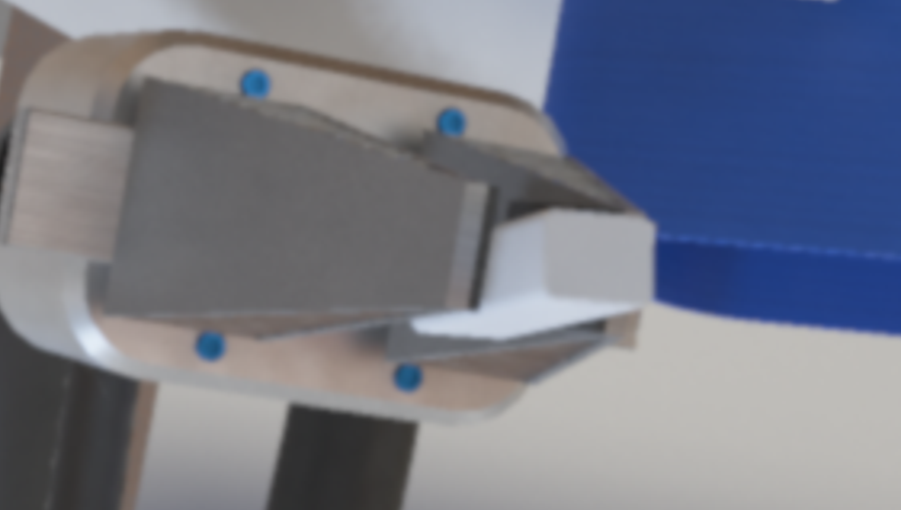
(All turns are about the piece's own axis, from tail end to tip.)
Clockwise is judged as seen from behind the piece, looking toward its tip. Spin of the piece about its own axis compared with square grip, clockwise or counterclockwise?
clockwise
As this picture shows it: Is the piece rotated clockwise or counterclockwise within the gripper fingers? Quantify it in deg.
counterclockwise, 4.7°
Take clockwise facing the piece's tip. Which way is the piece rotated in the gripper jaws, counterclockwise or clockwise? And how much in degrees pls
counterclockwise, 4.7°
